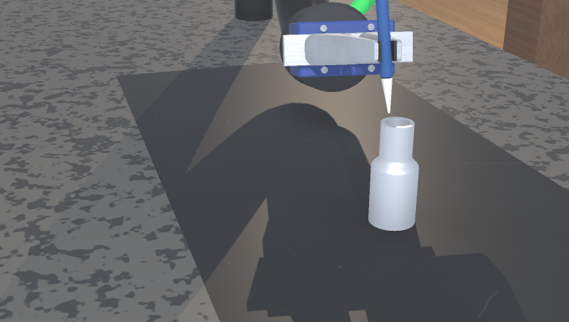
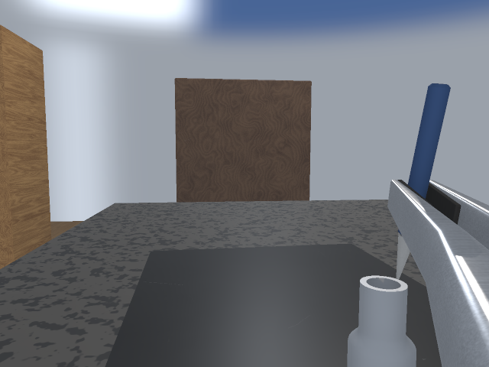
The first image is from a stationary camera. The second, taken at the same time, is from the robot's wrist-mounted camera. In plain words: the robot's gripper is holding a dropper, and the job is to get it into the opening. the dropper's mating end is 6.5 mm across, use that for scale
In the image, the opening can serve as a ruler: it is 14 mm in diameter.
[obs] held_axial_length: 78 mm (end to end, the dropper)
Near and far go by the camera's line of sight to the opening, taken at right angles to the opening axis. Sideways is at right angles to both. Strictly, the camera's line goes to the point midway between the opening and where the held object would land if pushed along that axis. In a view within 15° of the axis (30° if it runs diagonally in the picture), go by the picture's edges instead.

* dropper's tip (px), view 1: (389, 113)
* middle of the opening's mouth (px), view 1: (397, 122)
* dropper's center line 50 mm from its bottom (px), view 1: (383, 26)
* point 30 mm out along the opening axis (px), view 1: (400, 72)
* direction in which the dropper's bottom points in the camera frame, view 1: [0.08, 0.99, 0.15]
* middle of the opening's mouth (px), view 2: (383, 283)
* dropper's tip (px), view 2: (397, 278)
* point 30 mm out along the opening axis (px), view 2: (385, 214)
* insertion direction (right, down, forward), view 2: [0.00, 1.00, 0.09]
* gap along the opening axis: 4 mm
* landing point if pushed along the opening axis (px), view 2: (397, 287)
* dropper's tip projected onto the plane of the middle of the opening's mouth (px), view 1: (388, 119)
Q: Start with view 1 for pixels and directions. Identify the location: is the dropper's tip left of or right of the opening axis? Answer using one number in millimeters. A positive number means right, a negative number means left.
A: -5
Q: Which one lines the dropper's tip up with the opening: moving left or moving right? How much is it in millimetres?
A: right, 5 mm
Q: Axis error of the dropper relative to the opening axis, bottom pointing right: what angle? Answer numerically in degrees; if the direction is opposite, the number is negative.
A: 7
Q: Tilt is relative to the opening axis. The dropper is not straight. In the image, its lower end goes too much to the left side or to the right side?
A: right
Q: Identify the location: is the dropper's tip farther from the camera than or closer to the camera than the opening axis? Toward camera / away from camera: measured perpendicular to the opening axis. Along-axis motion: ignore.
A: farther
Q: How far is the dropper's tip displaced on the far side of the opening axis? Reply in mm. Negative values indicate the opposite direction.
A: 4
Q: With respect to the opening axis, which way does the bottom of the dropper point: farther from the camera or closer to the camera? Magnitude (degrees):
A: closer, 13°
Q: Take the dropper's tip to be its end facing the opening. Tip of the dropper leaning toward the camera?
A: Yes
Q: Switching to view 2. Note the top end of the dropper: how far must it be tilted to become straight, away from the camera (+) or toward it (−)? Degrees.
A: 13°
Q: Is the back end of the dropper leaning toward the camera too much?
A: Yes
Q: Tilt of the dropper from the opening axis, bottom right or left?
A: left
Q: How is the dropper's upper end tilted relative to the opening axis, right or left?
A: right
